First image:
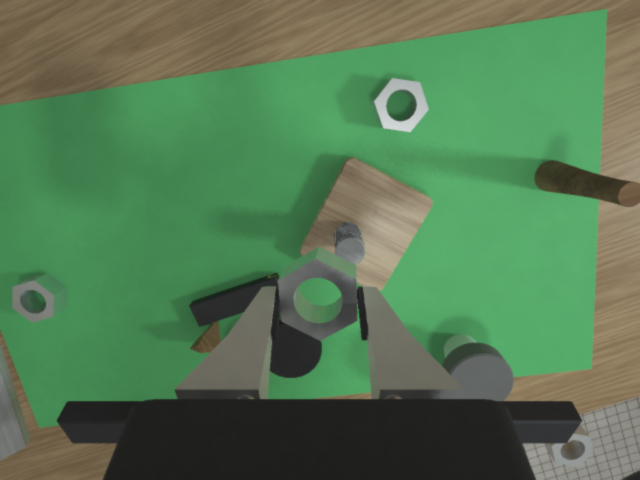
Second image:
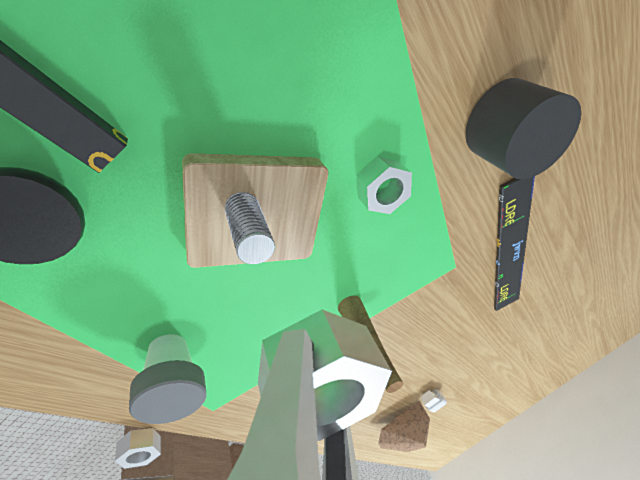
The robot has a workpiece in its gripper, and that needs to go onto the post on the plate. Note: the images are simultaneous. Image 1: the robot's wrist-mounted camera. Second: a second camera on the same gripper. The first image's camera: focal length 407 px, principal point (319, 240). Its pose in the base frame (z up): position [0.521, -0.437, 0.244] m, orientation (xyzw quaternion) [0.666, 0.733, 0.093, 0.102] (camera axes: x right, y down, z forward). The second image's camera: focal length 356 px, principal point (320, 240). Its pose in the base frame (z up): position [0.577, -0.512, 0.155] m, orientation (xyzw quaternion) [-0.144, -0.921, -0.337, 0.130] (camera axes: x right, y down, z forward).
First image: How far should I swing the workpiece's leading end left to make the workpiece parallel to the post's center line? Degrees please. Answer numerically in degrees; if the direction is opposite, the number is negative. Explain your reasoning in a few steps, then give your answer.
Leading end at (321, 285)
10 mm back along its center line: (318, 296)
If it were straight, that would be at (320, 296)
The difference has a component of 1.9 px left
At about 2.95 px/mm, that's 1.9 / 2.95 = 0.6 mm
Its tail end leans asin(0.6 / 10) = 3° that way, so its leading end points right
Answer: 3
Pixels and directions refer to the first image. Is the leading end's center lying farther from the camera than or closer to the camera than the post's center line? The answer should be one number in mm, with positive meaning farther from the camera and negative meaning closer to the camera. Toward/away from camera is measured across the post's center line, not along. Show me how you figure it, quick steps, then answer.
The first image: leading end at (321, 285), post at (350, 251)
The second image: leading end at (311, 353), post at (256, 249)
Let g be the gap along the axis, d the offset away from the first image's camera, and s the offset to the right in the first image
s ≈ -13.1 mm
In the first image it looks 10.3 mm out along the axis: 0.3 g + 0.95 d + 0.1 s = 10.3
In the second image it looks 28.2 mm out along the axis: 0.64 g + 0.16 d + 0.75 s = 28.2
Solving: g = 61.2 mm, d = -7.1 mm
Answer: -7.1
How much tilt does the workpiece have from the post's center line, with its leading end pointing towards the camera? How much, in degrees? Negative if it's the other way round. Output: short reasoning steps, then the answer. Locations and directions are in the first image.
If it were straight, the workpiece would be seen about 22° from end-on
It's seen about 23° from end-on
Its tail end leans 23 - 22 = 1° farther from the camera, so its leading end points closer to the camera
Answer: 1
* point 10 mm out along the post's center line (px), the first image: (351, 257)
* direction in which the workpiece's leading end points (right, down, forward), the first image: [0.09, -0.28, 0.96]
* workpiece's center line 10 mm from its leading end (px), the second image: (325, 388)
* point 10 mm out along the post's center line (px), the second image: (261, 265)
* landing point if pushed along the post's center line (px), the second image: (258, 217)
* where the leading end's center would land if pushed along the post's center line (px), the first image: (323, 239)
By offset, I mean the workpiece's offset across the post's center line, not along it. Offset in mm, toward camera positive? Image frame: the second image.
14.3 mm
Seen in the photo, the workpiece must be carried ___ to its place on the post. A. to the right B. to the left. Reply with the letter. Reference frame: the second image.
B
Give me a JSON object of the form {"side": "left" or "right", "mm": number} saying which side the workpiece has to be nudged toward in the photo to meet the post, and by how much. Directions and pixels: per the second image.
{"side": "left", "mm": 5.0}
